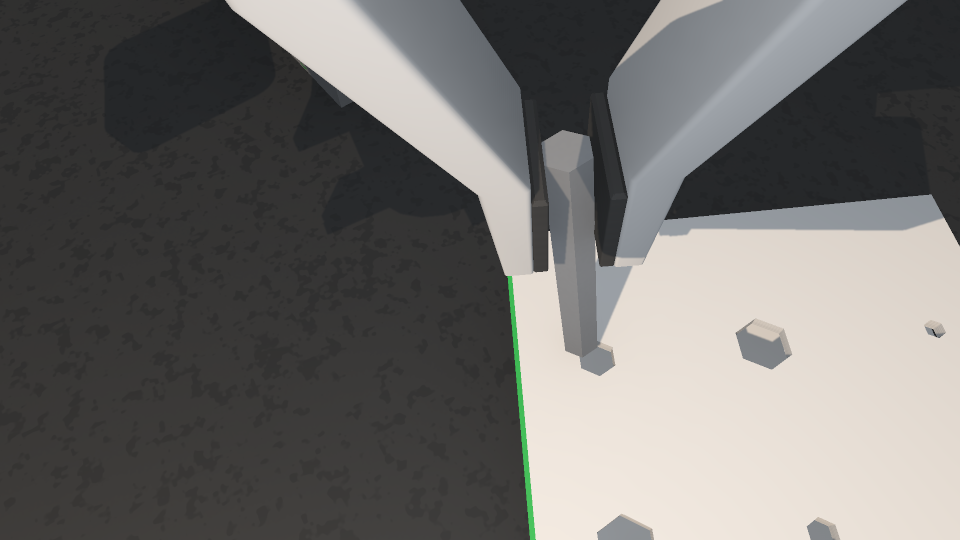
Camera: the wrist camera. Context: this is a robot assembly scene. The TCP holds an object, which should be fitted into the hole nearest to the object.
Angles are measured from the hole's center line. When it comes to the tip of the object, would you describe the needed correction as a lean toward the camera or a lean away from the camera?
Away

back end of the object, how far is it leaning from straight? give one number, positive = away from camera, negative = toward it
+2°

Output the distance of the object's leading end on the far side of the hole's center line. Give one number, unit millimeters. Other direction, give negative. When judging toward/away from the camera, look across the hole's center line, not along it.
2.6

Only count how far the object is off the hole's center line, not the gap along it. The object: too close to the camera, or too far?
Too far

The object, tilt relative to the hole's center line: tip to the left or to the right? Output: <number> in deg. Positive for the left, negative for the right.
-5

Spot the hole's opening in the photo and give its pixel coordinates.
[596, 357]

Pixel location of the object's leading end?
[580, 341]

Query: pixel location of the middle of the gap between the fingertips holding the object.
[566, 220]

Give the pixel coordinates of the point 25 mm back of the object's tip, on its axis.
[575, 275]

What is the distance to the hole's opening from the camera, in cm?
12.0 cm

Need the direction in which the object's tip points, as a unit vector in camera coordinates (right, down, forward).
[0.17, 0.54, 0.83]

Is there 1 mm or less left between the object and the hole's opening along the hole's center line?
Yes

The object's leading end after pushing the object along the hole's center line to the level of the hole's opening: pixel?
[579, 341]

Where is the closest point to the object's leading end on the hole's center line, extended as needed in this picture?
[597, 356]
